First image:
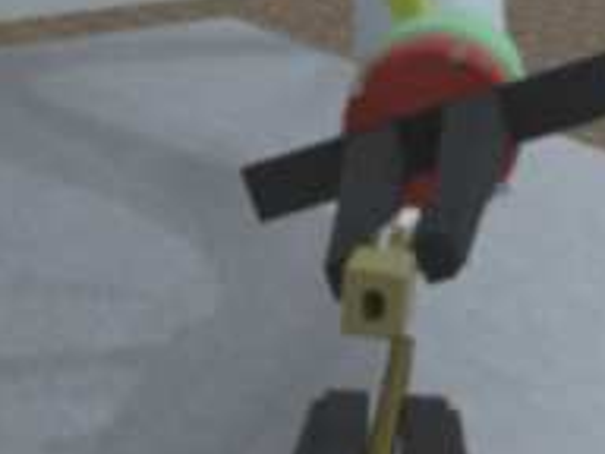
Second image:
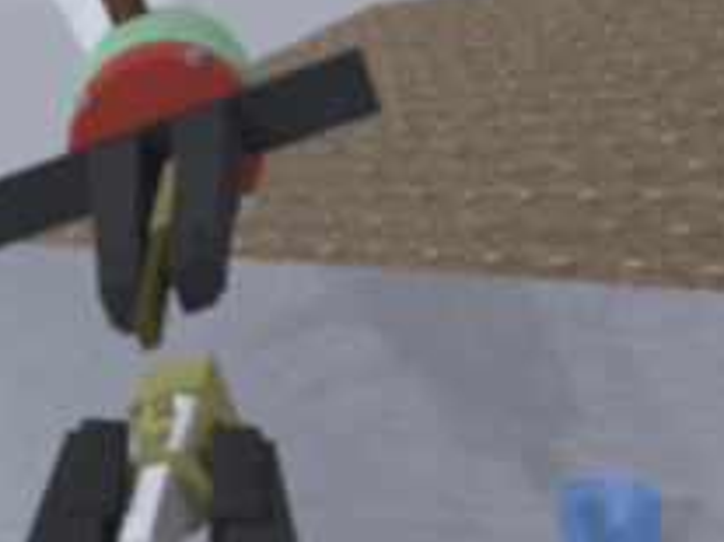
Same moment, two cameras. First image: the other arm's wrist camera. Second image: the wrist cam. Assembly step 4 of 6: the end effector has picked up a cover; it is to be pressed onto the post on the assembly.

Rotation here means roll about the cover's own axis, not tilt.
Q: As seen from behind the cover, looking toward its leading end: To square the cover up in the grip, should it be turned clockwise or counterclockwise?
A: Clockwise
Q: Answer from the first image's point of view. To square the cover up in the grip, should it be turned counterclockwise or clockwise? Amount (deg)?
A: Counterclockwise, 22 degrees
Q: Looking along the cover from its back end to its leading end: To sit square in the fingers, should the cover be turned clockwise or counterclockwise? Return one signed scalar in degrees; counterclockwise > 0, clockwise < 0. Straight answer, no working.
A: -22
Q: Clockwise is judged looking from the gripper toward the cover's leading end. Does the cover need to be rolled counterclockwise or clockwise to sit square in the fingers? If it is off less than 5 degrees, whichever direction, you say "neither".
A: Clockwise
